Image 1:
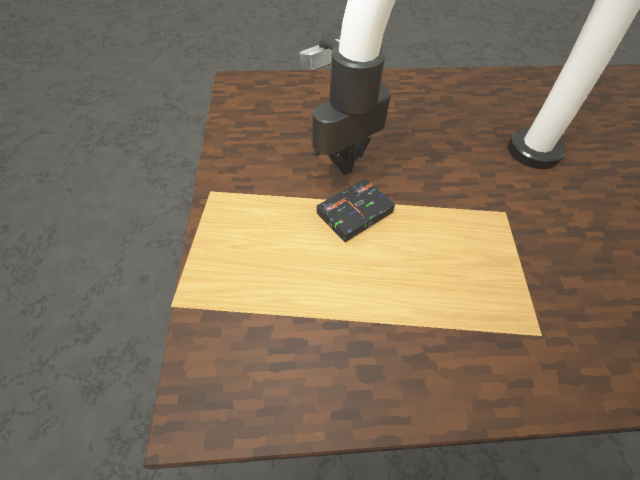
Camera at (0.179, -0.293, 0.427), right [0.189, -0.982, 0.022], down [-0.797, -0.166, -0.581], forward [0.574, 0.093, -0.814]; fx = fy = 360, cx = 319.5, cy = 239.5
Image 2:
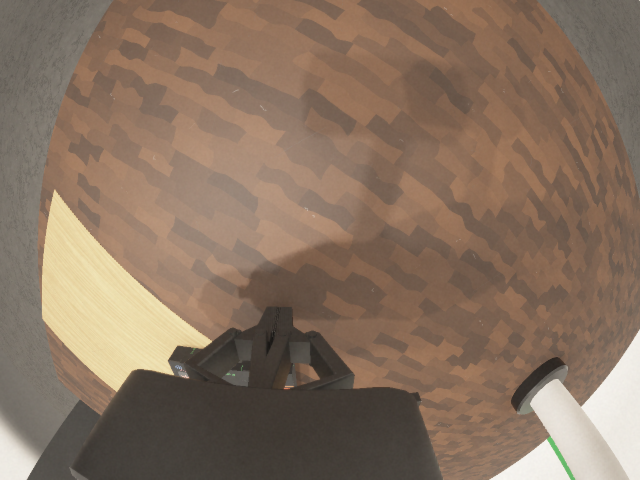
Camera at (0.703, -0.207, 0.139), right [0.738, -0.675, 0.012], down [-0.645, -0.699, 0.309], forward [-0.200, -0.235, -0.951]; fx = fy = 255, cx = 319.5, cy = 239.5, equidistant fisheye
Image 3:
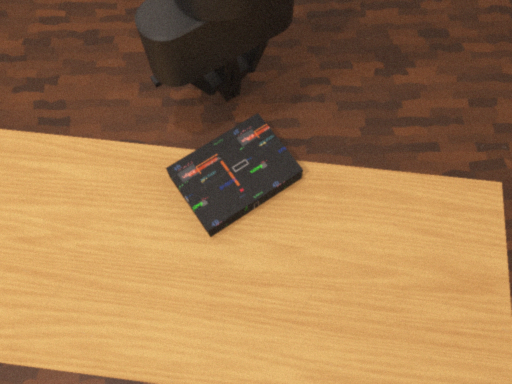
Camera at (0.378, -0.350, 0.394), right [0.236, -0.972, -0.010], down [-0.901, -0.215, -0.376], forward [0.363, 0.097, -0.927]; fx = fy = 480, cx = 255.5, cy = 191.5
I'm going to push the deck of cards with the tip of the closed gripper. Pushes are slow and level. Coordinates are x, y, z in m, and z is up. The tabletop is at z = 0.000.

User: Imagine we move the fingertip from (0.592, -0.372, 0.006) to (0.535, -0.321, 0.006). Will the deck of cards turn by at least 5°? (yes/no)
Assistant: yes
